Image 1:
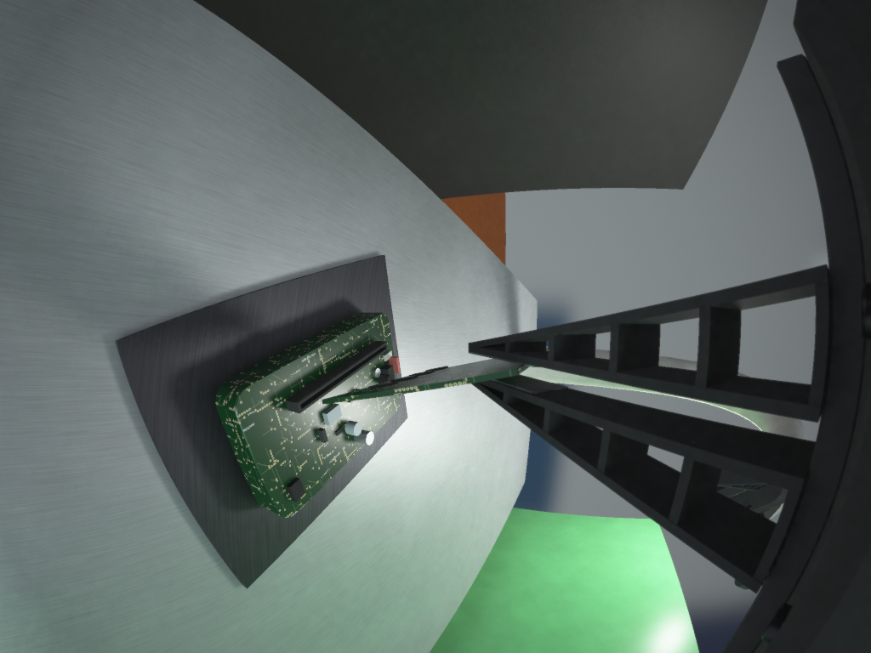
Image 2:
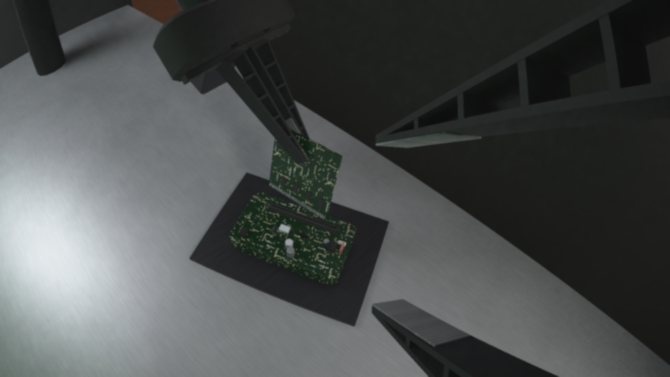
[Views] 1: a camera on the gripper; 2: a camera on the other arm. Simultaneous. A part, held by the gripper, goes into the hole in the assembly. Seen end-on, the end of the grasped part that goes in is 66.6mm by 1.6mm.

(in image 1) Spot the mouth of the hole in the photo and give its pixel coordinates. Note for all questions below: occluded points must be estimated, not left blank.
[349, 372]
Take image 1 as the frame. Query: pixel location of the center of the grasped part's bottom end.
[378, 385]
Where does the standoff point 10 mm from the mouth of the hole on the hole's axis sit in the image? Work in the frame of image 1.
[367, 374]
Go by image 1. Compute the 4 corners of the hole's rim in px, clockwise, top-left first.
[301, 403], [385, 345], [386, 348], [302, 408]
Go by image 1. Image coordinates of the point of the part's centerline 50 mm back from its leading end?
[494, 365]
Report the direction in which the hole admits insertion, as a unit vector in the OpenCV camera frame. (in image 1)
[-0.91, -0.02, 0.41]
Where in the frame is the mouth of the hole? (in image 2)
[303, 216]
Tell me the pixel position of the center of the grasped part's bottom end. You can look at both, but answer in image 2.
[296, 201]
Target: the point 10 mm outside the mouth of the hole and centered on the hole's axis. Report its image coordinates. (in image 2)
[303, 210]
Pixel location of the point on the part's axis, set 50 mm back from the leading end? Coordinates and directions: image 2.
[304, 155]
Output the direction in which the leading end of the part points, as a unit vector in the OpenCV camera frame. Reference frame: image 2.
[-0.20, 0.79, 0.58]
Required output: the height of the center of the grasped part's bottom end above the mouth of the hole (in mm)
20.1 mm
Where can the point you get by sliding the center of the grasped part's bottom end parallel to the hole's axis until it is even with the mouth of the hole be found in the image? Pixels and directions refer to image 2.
[295, 214]
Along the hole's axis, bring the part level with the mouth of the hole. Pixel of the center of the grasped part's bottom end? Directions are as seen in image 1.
[340, 380]
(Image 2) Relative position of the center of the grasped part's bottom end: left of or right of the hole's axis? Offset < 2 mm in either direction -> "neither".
Left
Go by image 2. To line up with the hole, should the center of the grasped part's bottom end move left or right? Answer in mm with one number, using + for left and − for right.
-7.1
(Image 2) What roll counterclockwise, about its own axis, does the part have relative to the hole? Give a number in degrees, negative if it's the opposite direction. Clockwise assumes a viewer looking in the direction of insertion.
-17
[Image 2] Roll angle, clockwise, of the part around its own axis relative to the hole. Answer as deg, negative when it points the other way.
17
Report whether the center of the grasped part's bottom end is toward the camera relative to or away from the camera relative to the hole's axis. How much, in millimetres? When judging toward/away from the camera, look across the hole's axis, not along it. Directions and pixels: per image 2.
Away, 1.7 mm
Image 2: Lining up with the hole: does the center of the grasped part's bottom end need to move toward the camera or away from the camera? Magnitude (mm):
Toward, 1.7 mm
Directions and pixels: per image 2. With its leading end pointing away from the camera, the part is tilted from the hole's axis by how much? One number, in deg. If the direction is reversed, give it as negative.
-13
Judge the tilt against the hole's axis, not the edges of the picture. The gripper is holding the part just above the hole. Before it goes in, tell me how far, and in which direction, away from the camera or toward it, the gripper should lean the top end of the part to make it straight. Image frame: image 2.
13 degrees, toward the camera
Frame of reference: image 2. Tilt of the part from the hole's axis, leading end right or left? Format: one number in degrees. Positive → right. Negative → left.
-6
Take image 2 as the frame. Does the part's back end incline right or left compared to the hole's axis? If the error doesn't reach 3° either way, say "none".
Right
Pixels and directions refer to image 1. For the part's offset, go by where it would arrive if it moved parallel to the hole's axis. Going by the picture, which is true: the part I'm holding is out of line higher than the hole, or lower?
lower
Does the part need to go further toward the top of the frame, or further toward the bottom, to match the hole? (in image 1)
Further toward the top
